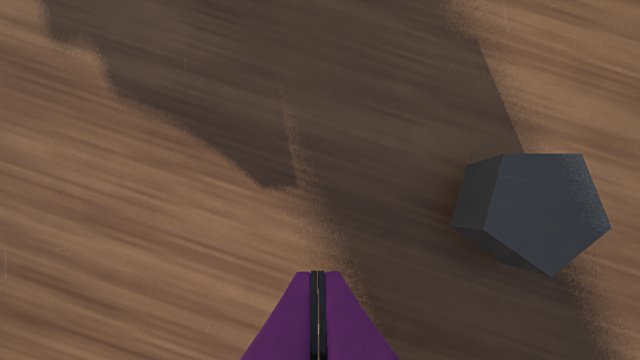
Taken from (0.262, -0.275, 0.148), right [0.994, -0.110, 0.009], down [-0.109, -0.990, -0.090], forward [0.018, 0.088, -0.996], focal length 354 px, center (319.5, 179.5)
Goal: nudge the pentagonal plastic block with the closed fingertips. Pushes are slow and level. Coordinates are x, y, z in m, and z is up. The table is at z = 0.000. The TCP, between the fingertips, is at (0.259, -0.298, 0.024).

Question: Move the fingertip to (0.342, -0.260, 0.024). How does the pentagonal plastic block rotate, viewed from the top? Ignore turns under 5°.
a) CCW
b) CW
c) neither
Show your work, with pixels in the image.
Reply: The push goes from (317, 281) to (536, 147).
In the image, it goes mostly right.
The center of mass is at (521, 208). Projected to the push's height, it's at (535, 207).
The push's line passes above the center of mass.
Pushing right, above the center of mass, turns it clockwise.
Answer: b
